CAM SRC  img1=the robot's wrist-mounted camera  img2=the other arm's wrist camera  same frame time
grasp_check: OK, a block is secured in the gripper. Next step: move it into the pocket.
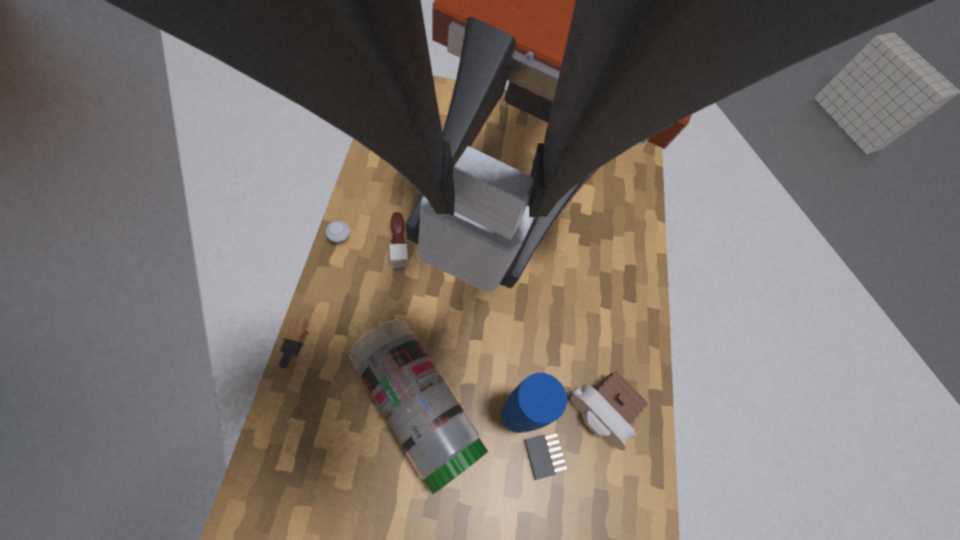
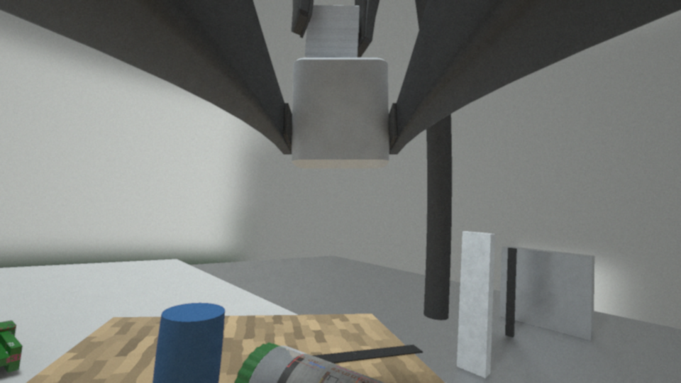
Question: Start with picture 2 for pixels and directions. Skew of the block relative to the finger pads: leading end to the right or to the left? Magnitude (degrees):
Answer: 6.2° right
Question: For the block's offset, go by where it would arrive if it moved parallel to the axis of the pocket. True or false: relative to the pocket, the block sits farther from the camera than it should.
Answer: True
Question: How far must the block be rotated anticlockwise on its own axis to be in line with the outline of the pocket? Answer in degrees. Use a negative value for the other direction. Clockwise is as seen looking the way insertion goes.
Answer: 2.8
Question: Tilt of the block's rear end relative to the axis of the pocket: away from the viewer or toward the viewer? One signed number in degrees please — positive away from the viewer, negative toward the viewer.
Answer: 2.1
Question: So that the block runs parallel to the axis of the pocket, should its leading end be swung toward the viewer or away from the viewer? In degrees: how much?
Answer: 2.1° away
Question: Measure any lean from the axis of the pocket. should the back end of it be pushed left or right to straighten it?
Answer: left
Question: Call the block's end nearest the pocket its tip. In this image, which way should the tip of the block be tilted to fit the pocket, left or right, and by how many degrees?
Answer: Right, 3.2 degrees
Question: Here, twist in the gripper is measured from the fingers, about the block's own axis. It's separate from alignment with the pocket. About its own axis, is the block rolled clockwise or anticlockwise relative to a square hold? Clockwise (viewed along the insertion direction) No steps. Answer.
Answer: Clockwise
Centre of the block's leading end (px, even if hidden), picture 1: [486, 215]
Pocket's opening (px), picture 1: [472, 210]
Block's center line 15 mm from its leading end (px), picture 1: [490, 195]
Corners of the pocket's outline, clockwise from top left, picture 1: [448, 186], [506, 214], [496, 234], [437, 205]
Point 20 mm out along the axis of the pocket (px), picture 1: [479, 183]
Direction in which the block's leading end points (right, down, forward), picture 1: [-0.10, 0.39, 0.92]
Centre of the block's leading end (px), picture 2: [331, 62]
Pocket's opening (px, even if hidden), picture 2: [344, 71]
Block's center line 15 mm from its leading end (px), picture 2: [332, 36]
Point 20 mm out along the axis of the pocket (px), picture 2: [344, 35]
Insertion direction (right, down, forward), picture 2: [0.00, 1.00, -0.08]
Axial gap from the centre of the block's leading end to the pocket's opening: 7 mm
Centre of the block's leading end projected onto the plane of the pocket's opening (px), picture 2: [331, 75]
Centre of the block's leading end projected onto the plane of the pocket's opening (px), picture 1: [483, 224]
